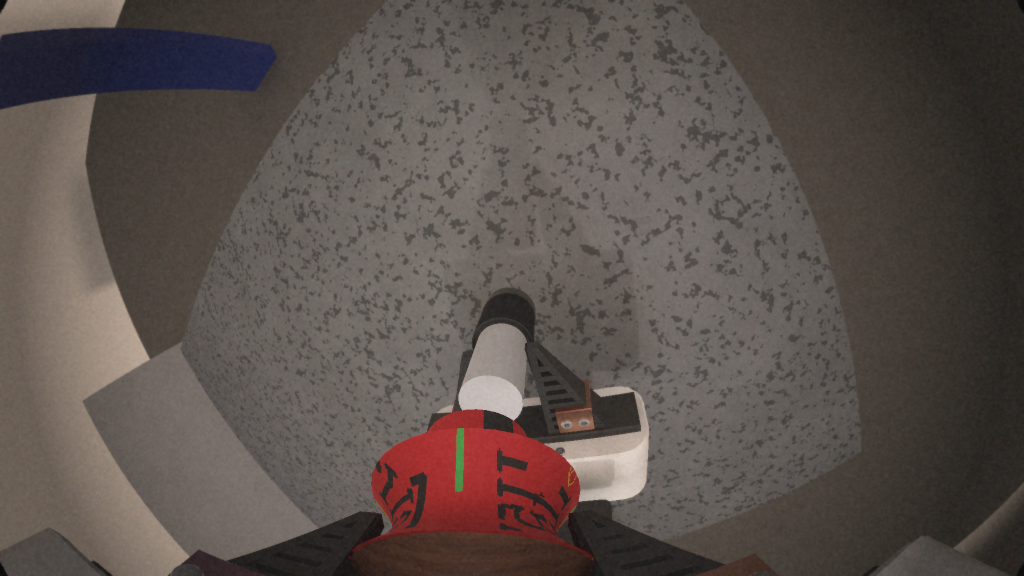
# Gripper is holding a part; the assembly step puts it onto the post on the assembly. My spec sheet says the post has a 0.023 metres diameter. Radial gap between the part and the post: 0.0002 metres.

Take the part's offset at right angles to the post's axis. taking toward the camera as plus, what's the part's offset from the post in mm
+4 mm
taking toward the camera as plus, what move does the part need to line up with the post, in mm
-4 mm
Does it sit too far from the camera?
No.
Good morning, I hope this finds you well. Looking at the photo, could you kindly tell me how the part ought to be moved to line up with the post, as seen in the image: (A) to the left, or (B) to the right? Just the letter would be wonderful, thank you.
B
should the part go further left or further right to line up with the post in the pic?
further right
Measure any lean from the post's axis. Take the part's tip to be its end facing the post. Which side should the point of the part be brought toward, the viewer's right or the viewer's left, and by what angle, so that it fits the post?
The viewer's right, 7°
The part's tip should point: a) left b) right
b
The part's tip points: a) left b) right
a
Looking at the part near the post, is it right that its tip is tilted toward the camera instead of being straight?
No
